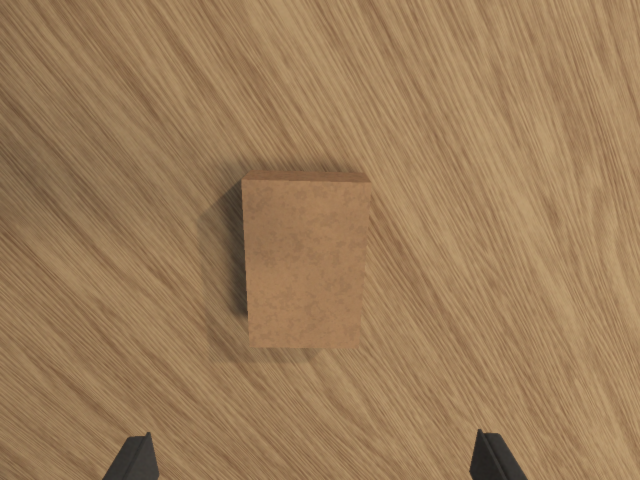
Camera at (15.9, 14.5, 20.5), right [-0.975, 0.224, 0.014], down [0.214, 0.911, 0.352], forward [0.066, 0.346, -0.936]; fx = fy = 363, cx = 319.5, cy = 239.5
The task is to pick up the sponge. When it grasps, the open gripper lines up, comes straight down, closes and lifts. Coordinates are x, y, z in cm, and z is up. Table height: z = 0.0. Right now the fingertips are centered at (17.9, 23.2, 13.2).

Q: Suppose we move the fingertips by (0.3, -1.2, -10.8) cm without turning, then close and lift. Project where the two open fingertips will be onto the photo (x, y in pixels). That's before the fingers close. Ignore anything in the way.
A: (224, 258) and (385, 257)

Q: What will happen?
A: It's held firmly, and lifts cleanly.
